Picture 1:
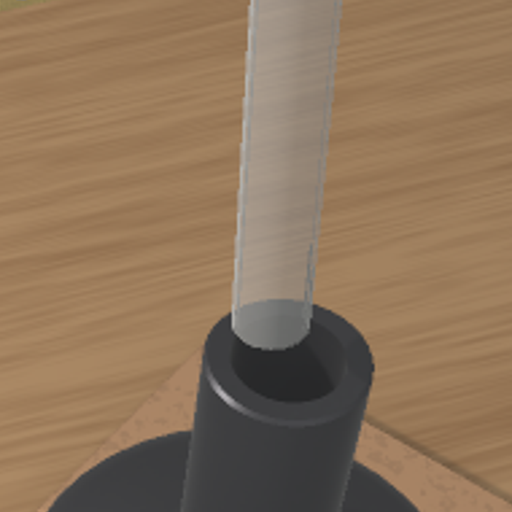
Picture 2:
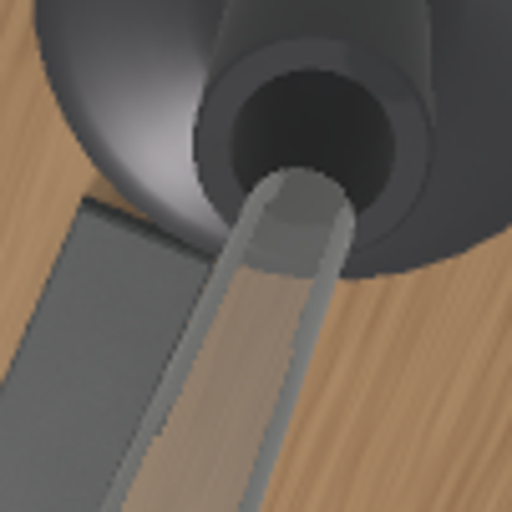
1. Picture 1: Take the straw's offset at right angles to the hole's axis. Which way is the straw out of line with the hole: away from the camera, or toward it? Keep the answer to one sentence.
It is out of line toward the camera.
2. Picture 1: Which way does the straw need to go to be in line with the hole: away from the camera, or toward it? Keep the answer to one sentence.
It needs to go away from the camera.
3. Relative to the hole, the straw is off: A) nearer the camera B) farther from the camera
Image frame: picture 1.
A
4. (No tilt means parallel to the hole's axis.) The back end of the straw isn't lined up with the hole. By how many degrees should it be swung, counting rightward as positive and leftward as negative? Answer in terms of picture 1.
+4°
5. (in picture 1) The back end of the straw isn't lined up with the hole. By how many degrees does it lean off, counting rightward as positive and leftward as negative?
-4°
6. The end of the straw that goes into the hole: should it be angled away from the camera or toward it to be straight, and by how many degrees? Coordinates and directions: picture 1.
Away from the camera, 3°
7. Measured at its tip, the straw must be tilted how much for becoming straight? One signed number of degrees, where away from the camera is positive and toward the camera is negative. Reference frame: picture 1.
+3°
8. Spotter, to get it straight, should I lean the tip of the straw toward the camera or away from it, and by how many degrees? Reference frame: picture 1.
Away from the camera, 3°
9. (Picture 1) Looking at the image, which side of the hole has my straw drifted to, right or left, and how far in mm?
Left, 2.2 mm
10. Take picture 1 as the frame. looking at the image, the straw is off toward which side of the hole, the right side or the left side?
the left side
